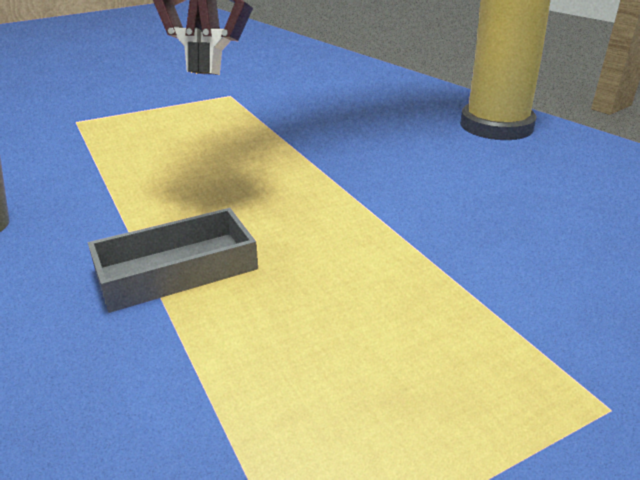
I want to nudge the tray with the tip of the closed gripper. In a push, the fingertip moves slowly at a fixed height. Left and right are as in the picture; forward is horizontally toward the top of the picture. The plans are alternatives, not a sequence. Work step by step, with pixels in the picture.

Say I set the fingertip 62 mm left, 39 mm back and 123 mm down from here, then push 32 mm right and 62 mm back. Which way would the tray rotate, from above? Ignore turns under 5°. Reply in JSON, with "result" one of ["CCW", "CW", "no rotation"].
Center of mass: [175, 259]
Path: [142, 224] to [162, 264]
Looking along the push, its line passes 11 mm right of the center of mass.
Pushing on the right turns it counterclockwise.
Answer: {"result": "CCW"}

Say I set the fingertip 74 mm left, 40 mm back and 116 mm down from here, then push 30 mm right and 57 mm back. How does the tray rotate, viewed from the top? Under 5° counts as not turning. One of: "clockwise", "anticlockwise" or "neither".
Center of mass: [175, 259]
Path: [126, 217] to [143, 254]
Looking along the push, its line passes 22 mm right of the center of mass.
Pushing on the right turns it counterclockwise.
Answer: anticlockwise

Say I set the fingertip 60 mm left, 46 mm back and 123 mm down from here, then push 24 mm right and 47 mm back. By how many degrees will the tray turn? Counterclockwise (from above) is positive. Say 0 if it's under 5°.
Center of mass: [175, 259]
Path: [142, 228] to [157, 259]
Looking along the push, its line passes 12 mm right of the center of mass.
Pushing on the right turns it counterclockwise.
Answer: 20

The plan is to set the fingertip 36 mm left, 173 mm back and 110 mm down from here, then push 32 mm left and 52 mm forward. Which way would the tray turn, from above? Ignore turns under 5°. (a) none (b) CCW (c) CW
Center of mass: [175, 259]
Path: [125, 311] to [102, 267]
Looking along the push, its line passes 54 mm left of the center of mass.
Pushing on the left turns it clockwise.
Answer: c

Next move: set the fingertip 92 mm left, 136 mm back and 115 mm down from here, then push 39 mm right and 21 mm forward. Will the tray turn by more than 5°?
Center of mass: [175, 259]
Path: [65, 283] to [126, 266]
The line of the push goes through the center of mass.
That leaves almost no lever to turn it.
Answer: No.
